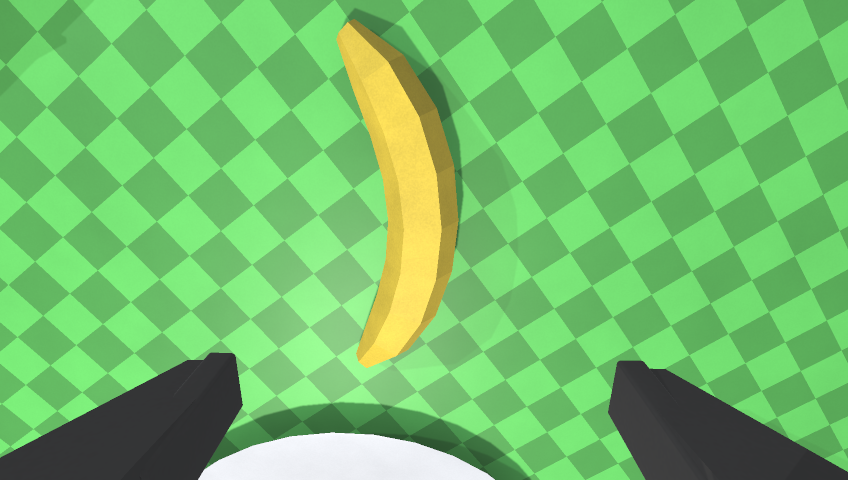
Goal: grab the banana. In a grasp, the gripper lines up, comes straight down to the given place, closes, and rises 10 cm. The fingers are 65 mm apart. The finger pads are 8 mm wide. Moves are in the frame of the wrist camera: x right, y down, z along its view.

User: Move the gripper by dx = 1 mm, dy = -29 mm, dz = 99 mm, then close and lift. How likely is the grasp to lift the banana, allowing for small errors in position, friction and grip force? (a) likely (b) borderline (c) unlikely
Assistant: c

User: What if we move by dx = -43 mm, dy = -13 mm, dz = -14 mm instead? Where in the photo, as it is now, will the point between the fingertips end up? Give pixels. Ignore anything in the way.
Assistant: (127, 324)

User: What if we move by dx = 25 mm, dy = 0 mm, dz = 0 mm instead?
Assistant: (566, 383)
